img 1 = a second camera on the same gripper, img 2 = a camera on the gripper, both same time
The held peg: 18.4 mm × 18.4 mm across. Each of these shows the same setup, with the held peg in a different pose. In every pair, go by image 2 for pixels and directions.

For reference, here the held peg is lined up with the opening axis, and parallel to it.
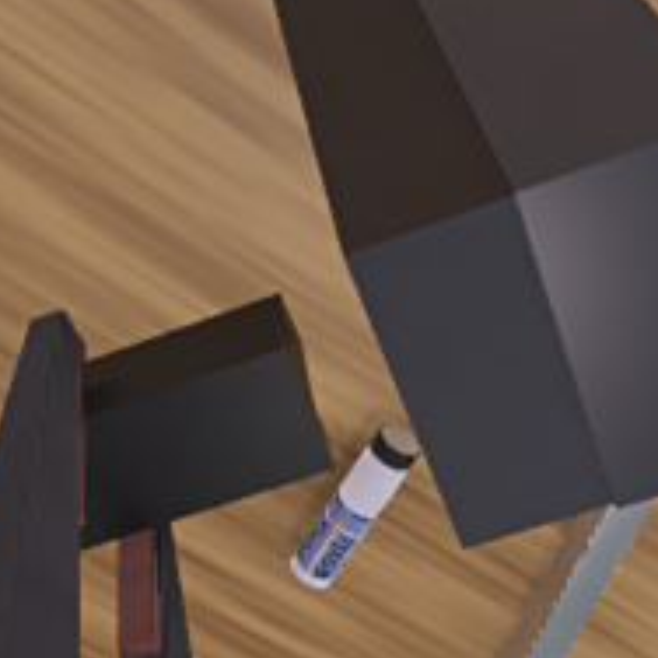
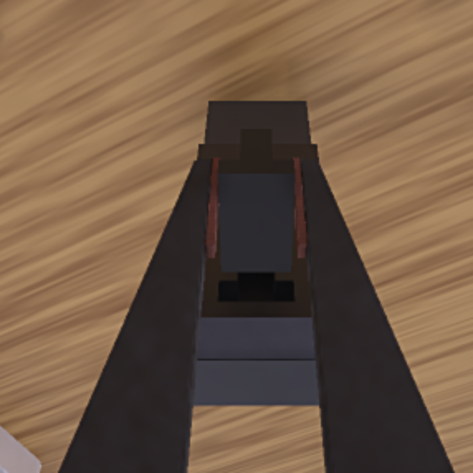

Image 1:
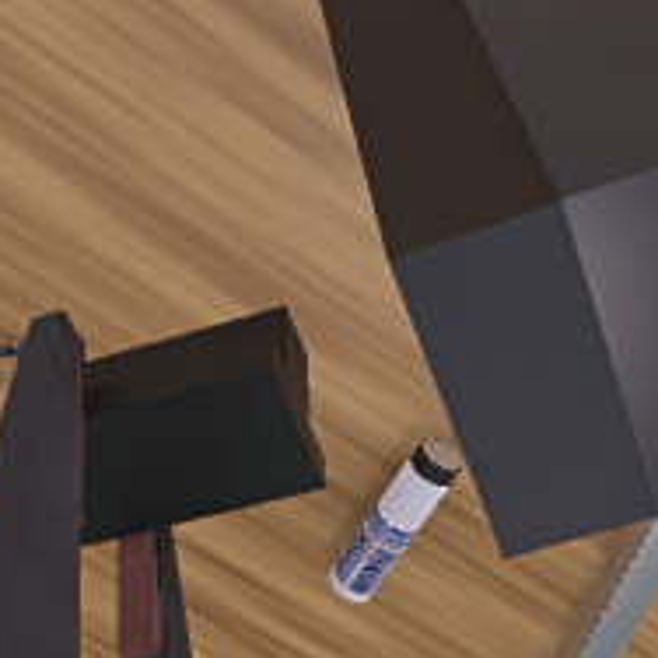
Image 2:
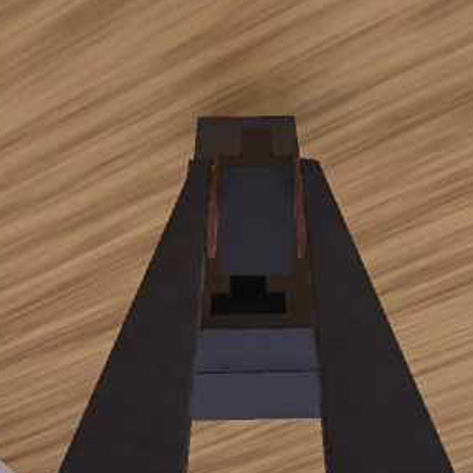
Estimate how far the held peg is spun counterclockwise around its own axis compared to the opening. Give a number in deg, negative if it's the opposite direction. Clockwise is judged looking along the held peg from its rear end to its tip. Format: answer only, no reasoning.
-1
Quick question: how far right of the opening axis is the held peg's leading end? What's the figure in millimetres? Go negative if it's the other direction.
+2
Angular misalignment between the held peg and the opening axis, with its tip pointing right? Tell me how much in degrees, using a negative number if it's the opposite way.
0
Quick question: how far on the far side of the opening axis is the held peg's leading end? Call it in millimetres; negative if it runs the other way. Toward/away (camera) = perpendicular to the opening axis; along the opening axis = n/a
-2
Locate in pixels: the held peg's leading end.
(255, 251)

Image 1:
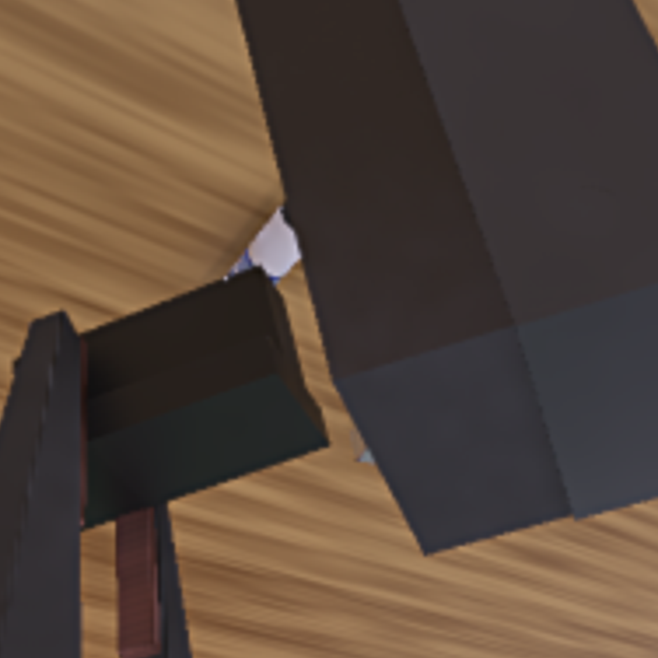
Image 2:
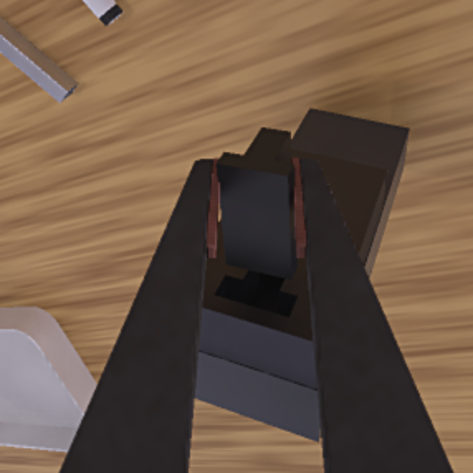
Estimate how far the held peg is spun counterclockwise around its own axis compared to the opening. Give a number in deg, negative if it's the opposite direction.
0
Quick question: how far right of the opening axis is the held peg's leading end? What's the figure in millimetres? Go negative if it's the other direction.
+1
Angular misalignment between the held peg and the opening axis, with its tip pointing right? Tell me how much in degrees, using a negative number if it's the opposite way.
+4
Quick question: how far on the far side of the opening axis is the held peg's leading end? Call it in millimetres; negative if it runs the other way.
+4
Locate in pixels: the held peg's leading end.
(269, 248)

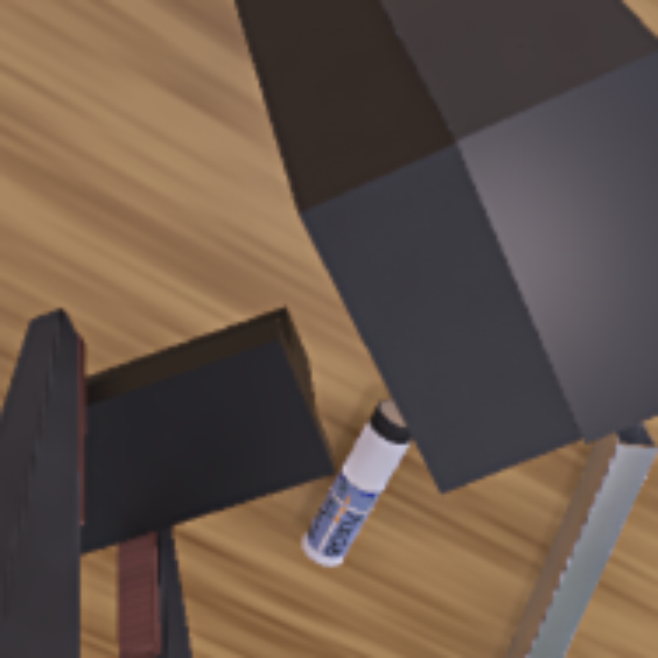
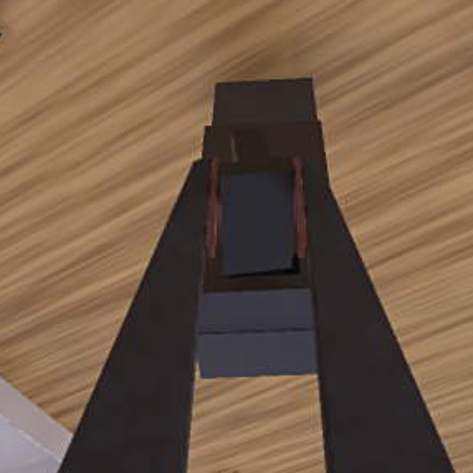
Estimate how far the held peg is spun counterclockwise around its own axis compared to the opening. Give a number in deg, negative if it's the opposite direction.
+9
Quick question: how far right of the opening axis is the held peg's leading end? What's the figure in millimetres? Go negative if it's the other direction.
-3
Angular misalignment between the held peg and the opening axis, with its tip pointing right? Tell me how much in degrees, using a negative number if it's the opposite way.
-4
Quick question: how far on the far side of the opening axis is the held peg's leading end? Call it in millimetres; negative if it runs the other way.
-7
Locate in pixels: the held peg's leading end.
(252, 246)

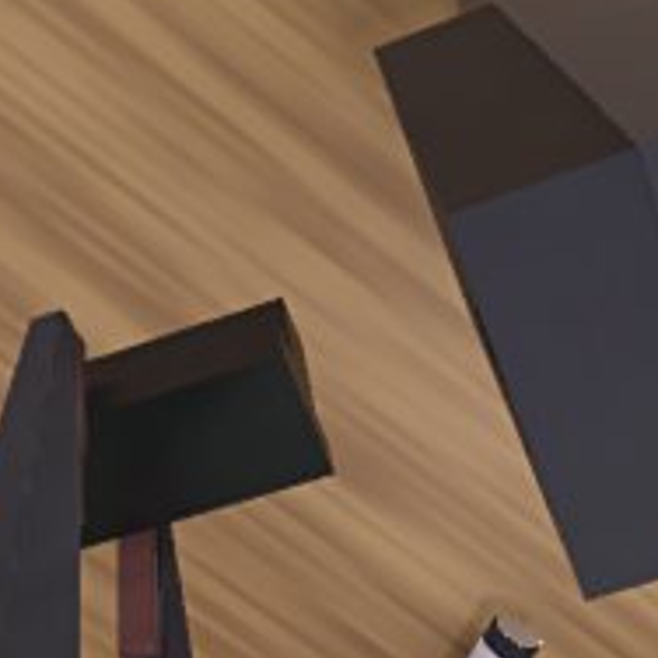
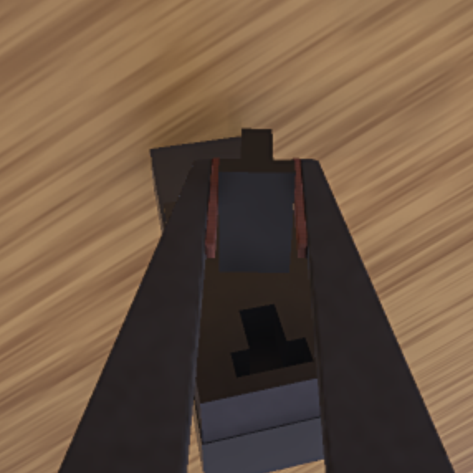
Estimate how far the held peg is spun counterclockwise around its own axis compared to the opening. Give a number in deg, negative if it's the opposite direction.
-14
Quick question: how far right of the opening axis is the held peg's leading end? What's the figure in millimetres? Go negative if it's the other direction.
-3
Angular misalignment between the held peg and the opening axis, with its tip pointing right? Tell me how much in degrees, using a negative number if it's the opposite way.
-1
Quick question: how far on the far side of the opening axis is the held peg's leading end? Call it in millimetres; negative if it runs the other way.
+13
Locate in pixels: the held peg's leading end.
(254, 247)

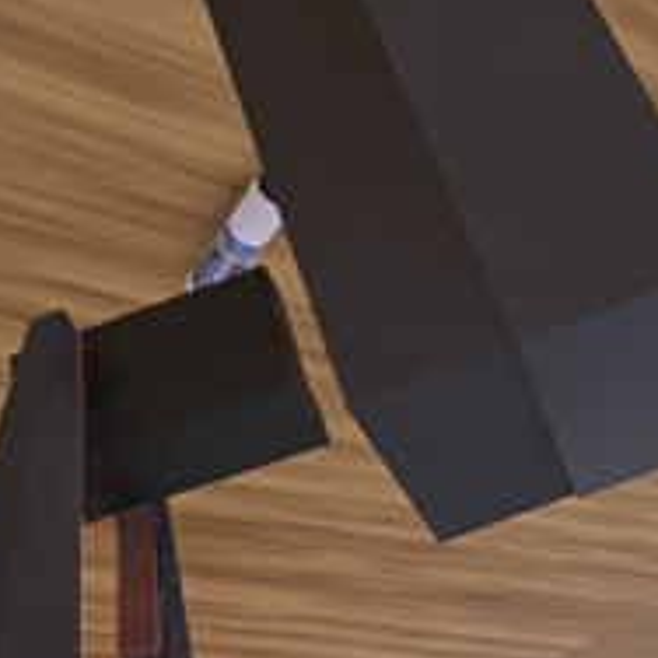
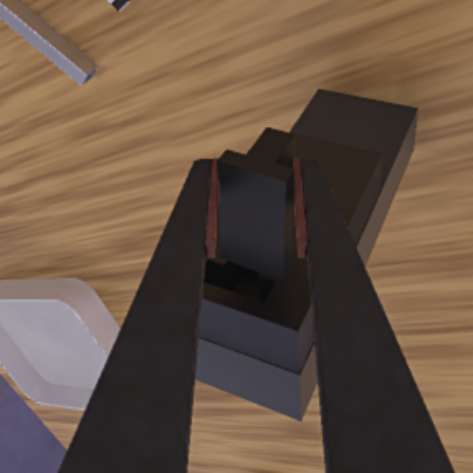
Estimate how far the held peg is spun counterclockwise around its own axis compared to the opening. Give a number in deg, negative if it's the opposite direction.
-1
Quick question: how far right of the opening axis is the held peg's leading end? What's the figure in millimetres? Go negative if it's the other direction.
+6
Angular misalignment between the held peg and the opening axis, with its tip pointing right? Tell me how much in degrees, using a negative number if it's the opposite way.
-3
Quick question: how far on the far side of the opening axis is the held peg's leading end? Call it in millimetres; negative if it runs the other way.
0
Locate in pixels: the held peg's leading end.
(265, 246)
